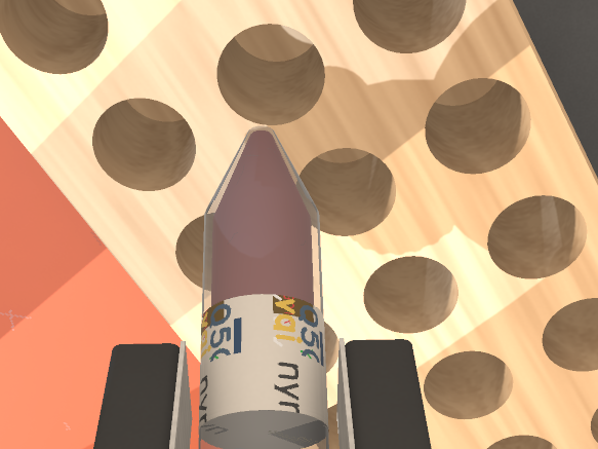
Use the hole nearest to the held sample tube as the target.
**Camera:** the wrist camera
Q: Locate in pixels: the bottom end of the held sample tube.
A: (261, 133)
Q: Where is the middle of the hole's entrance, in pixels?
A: (270, 76)
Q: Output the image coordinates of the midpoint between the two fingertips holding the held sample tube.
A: (263, 379)
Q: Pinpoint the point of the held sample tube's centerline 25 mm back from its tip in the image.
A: (262, 241)
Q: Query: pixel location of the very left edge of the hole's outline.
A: (216, 71)
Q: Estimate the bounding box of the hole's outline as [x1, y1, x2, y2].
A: [217, 24, 324, 124]
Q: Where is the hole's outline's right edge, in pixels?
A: (324, 81)
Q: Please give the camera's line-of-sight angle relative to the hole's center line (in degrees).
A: 23
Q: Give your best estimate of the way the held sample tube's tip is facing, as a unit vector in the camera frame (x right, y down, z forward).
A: [-0.02, -0.87, 0.49]
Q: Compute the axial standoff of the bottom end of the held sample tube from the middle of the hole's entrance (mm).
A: 20.9
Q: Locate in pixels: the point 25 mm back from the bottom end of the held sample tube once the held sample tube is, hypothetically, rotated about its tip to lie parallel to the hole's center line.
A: (255, 195)
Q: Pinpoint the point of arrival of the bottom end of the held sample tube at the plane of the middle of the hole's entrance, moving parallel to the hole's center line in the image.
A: (265, 91)
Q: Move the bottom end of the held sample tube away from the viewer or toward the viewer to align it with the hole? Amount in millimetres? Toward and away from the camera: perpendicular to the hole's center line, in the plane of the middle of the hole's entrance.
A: 3.8 mm toward
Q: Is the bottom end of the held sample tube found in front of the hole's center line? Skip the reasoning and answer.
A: No
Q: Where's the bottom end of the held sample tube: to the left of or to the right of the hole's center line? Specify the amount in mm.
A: 1.0 mm left
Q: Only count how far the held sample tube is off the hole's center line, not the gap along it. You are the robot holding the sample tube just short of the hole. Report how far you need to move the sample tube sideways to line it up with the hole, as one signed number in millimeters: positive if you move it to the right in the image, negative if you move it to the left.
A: +1.0 mm
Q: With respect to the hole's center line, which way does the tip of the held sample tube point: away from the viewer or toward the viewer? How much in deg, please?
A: 28° toward
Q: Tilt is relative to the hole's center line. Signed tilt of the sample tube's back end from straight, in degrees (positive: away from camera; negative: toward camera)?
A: +28°
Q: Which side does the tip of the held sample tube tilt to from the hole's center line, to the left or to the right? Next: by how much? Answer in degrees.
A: 5° left
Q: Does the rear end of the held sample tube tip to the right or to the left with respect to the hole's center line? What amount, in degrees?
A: 5° right
